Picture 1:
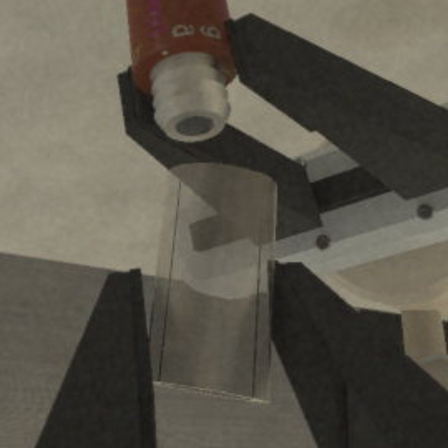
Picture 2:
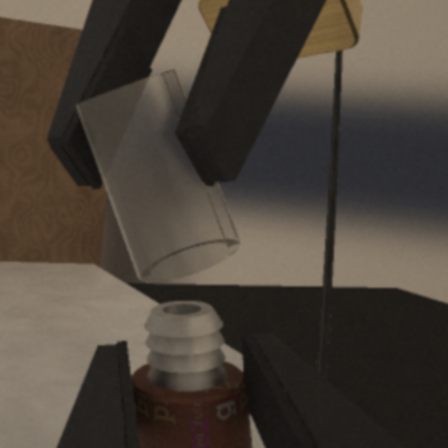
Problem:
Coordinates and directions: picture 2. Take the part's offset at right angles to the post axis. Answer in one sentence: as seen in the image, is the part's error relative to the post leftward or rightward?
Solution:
Its error is rightward.
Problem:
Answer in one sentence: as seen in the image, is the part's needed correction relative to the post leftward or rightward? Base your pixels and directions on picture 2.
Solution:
Its needed correction is leftward.
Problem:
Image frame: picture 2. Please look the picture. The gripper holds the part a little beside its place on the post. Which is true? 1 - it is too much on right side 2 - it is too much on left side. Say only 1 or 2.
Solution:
1
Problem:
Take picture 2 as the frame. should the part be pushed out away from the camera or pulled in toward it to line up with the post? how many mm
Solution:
pushed out away from the camera, 4.5 mm
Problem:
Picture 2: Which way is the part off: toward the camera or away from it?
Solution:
Toward the camera, 4.5 mm.
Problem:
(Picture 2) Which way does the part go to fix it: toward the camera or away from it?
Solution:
Away from the camera, 4.5 mm.
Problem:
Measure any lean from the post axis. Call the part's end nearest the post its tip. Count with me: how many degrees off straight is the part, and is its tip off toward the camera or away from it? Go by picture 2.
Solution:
4 degrees, away from the camera.
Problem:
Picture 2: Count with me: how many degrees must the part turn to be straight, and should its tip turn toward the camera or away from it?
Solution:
4 degrees, toward the camera.
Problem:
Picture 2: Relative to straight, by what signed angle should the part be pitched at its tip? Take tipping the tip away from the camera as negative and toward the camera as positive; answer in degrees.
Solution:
+4°
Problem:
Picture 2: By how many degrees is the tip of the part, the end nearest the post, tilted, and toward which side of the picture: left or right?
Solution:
16° to the right
